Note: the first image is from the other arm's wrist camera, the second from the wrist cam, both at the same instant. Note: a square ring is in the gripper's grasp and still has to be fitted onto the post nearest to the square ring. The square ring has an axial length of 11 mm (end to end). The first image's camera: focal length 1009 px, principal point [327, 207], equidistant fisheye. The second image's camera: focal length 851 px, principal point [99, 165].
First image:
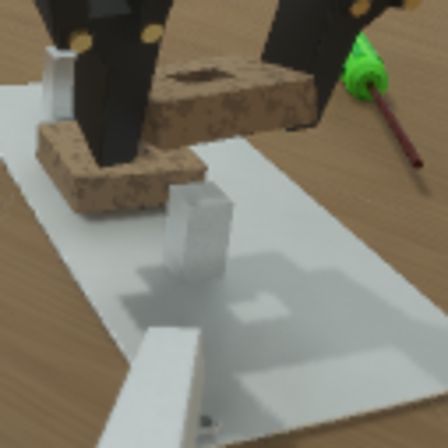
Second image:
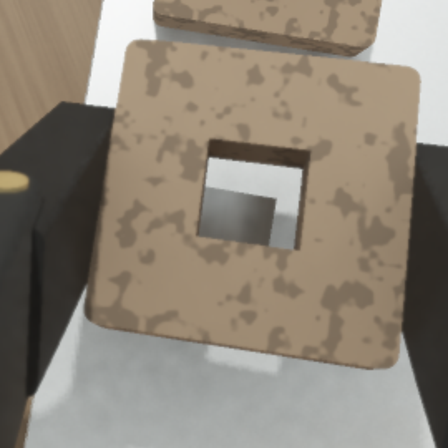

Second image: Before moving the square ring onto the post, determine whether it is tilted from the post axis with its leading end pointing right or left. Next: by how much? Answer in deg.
right, 4 degrees

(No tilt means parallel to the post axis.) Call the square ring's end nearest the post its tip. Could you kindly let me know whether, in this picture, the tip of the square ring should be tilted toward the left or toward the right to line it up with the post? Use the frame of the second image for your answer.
The tip should be tilted toward the left.

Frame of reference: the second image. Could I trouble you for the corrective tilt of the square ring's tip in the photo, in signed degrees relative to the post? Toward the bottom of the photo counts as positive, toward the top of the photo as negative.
-12°

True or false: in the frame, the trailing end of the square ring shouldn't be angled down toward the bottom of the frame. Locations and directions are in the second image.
False

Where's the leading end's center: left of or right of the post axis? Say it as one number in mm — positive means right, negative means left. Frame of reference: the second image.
0.3

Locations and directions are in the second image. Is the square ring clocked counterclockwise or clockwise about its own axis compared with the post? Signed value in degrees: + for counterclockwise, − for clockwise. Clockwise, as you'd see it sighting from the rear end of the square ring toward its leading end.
2

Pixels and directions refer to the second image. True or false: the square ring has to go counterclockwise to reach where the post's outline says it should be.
False.

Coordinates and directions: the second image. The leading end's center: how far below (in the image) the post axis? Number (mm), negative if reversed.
-3.5

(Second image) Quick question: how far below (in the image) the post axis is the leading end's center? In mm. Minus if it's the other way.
-3.5

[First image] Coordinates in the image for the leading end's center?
[203, 119]

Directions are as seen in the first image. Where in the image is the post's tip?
[201, 194]

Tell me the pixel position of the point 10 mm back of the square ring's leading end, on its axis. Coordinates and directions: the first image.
[201, 79]

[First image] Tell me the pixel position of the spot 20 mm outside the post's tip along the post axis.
[211, 118]

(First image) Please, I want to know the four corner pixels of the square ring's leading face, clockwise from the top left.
[96, 118], [237, 93], [319, 122], [161, 152]

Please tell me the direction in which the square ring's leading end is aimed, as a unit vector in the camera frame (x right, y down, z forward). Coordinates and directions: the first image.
[0.02, 0.95, 0.32]

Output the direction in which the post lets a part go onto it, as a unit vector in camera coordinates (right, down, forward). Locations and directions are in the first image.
[-0.16, 0.89, 0.41]

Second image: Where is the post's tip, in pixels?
[234, 228]

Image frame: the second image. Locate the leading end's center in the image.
[249, 208]

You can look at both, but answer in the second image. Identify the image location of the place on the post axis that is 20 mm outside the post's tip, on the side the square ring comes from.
[249, 233]

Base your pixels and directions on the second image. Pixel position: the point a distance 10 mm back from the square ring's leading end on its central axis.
[253, 194]

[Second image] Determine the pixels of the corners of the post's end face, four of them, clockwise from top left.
[205, 186], [276, 198], [264, 270], [192, 257]

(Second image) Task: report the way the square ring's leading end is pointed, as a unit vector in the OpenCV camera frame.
[0.12, 0.24, 0.96]

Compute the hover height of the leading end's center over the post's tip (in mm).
18.2 mm

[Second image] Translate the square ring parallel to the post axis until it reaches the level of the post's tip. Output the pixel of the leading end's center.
[236, 207]

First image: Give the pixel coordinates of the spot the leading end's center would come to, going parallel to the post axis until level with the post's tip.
[194, 188]

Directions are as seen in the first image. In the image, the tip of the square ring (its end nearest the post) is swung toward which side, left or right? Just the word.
right

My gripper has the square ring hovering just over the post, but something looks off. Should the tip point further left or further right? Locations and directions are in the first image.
Further left.
